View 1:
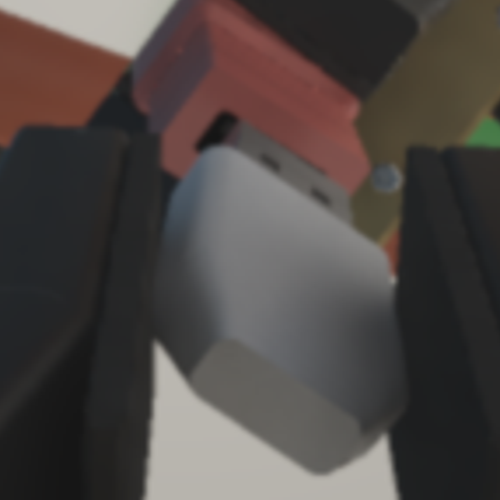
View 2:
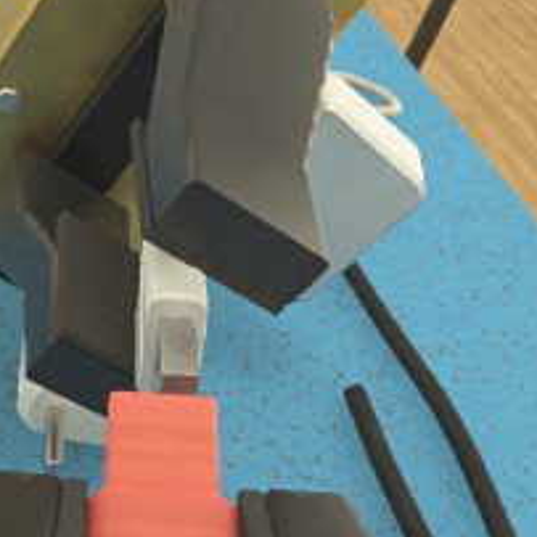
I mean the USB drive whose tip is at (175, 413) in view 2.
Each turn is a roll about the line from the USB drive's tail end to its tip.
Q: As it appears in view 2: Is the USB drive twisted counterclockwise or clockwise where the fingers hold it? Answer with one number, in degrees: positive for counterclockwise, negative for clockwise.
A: +32.0
